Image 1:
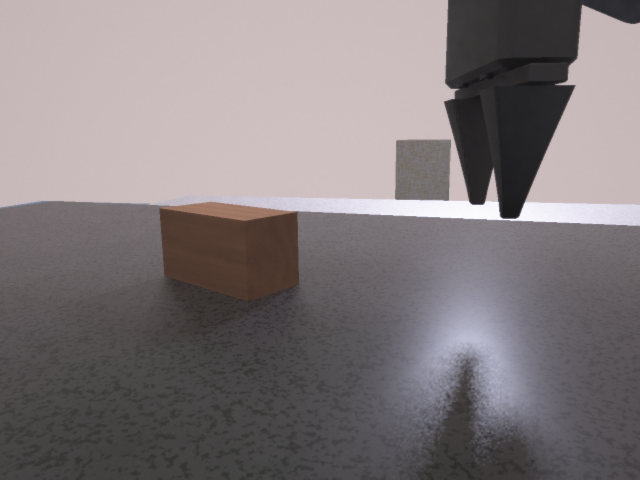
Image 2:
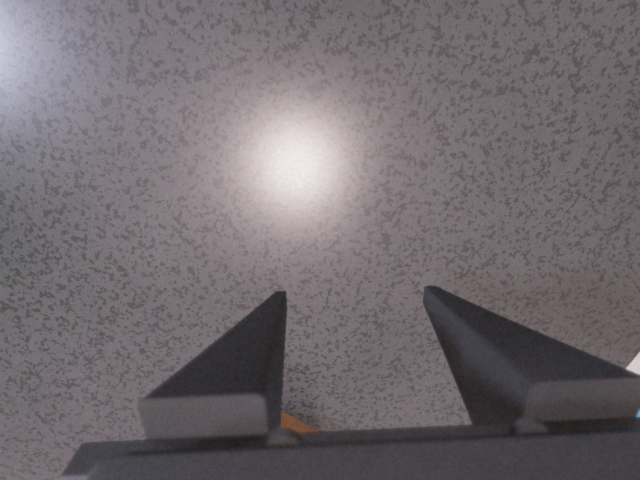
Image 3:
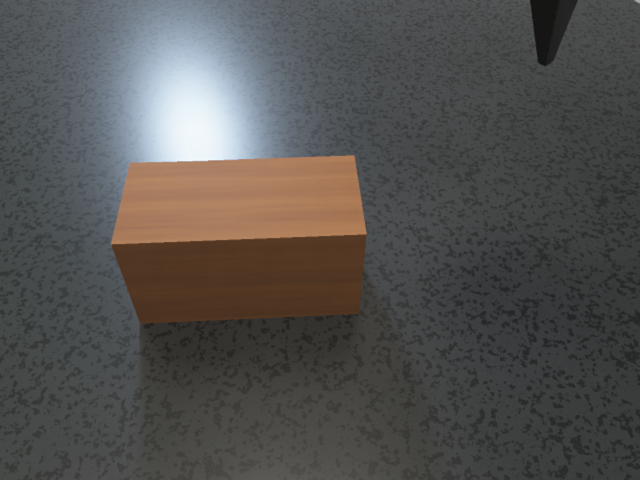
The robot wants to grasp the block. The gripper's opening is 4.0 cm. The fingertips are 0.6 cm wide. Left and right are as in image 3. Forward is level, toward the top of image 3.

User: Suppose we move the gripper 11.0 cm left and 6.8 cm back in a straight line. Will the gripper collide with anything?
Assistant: No
